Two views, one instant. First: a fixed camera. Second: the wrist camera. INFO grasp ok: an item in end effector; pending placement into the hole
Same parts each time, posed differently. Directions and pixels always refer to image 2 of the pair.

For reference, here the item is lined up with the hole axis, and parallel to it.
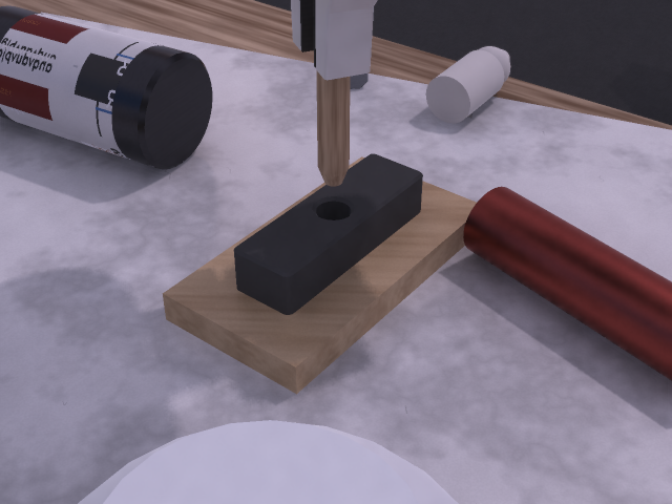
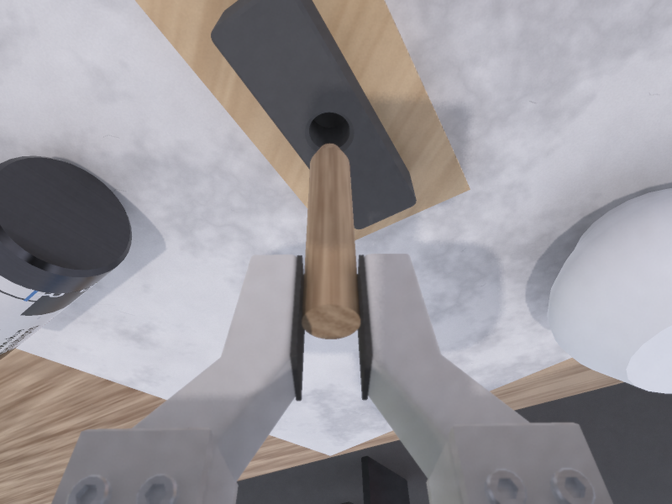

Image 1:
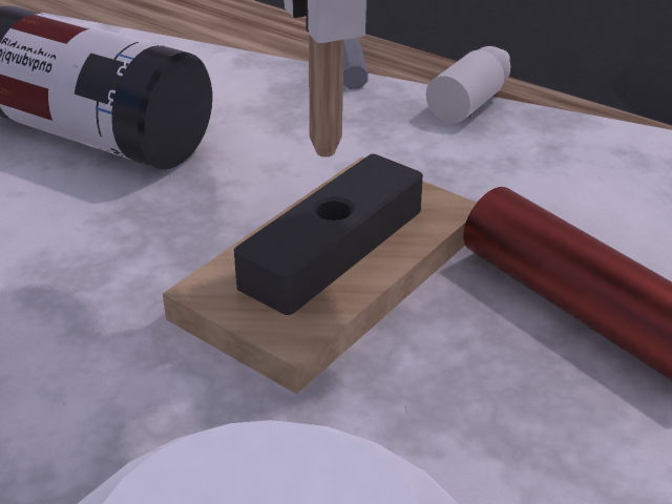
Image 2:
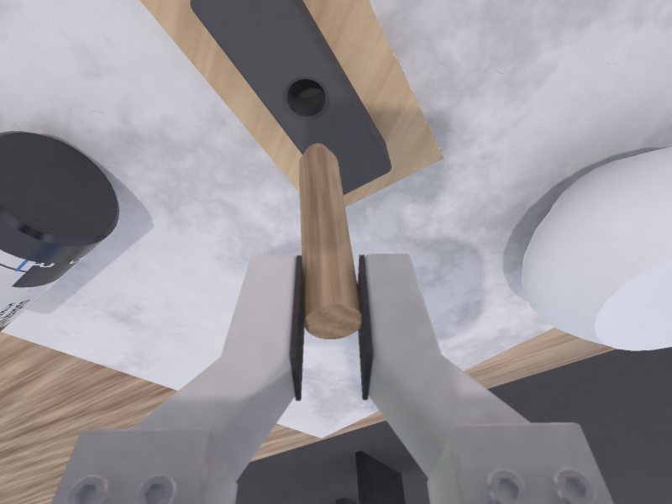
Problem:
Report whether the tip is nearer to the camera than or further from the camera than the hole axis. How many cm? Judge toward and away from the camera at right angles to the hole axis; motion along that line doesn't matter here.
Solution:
further, 0.40 cm
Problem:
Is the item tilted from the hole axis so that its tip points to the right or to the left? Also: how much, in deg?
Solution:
left, 2.1°
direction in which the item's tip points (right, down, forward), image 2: [-0.08, -0.70, 0.71]
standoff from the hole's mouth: 2.65 cm

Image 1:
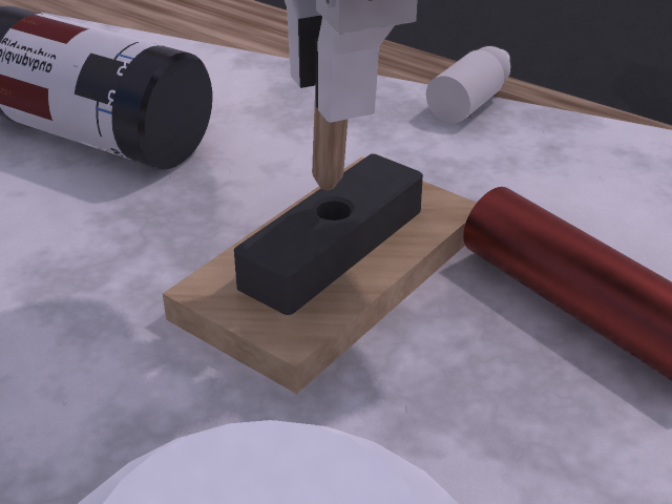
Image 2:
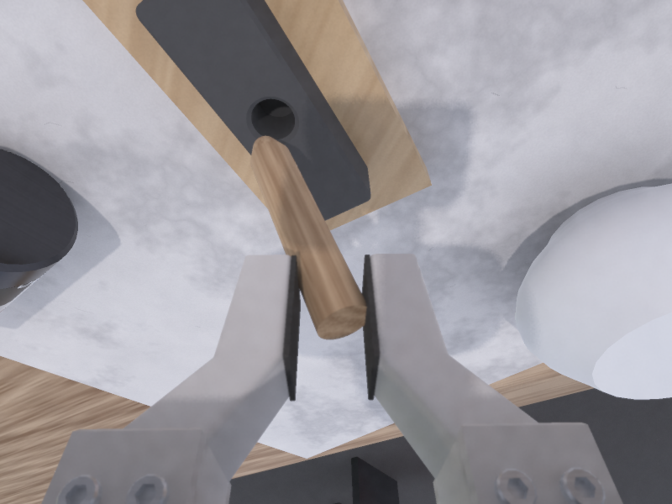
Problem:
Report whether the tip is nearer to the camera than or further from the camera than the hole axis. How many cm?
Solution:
further, 0.22 cm
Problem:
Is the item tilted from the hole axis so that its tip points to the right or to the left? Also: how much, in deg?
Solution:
left, 20.7°
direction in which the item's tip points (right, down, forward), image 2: [-0.36, -0.72, 0.60]
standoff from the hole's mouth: 1.04 cm

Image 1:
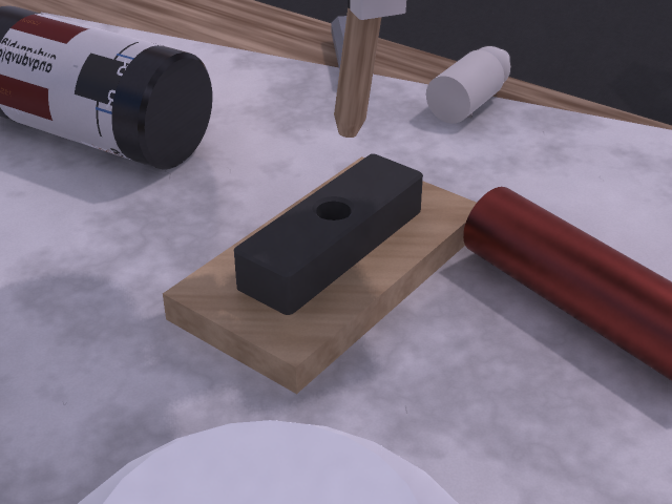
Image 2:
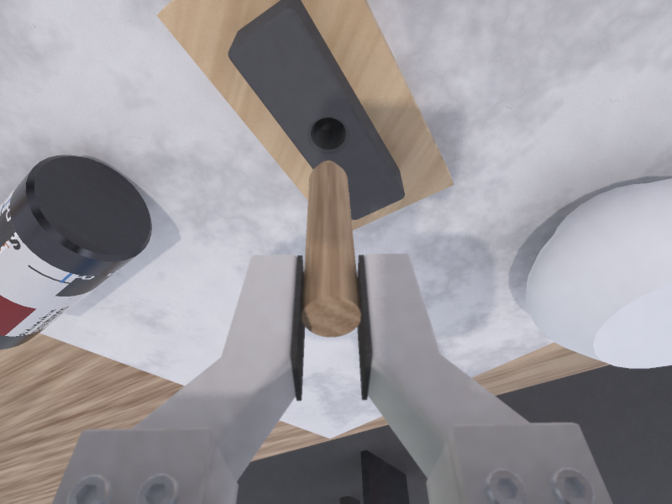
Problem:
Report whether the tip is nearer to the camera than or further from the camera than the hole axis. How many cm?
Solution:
nearer, 0.54 cm
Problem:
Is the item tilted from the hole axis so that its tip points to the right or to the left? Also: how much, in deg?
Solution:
left, 0.5°
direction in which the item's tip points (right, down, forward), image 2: [-0.03, -0.61, 0.79]
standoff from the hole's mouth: 3.03 cm

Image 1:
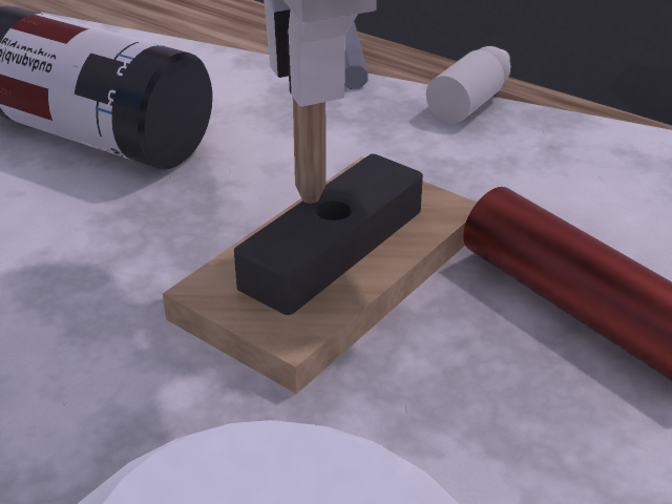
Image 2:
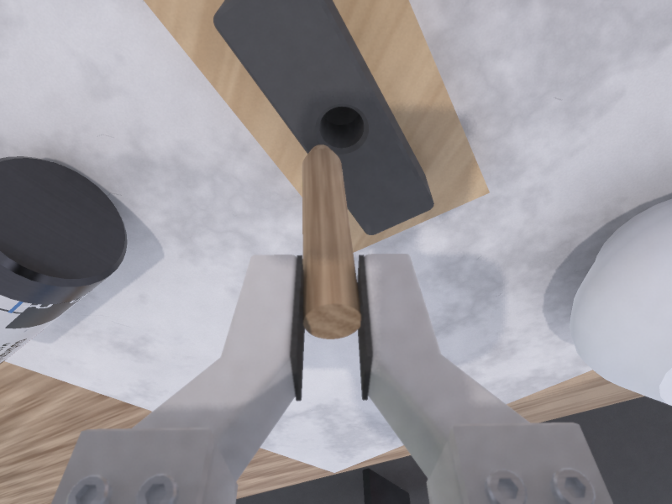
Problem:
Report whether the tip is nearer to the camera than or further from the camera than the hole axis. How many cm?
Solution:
further, 0.66 cm
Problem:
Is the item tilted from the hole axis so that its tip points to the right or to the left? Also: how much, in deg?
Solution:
left, 2.7°
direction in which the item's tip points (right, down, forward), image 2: [-0.06, -0.69, 0.72]
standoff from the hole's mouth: 0.21 cm
